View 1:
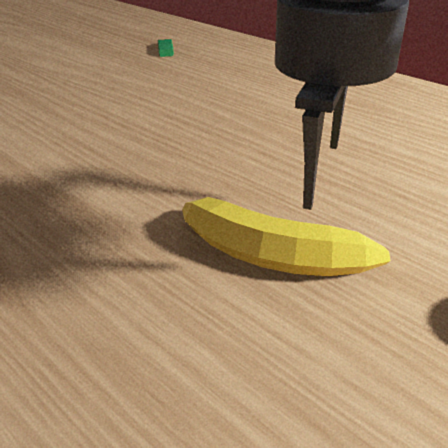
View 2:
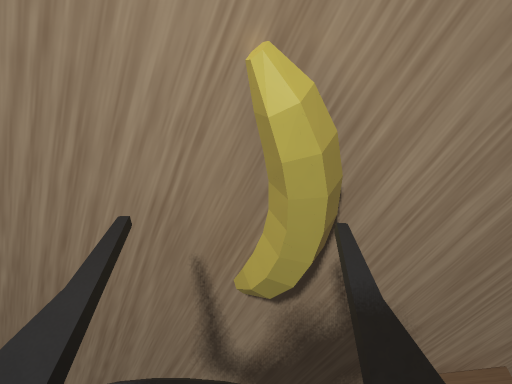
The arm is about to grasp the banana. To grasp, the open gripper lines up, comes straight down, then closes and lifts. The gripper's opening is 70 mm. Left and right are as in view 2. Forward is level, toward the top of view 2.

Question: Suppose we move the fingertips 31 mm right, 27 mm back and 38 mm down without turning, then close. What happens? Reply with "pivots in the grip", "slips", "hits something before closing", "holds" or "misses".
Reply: holds
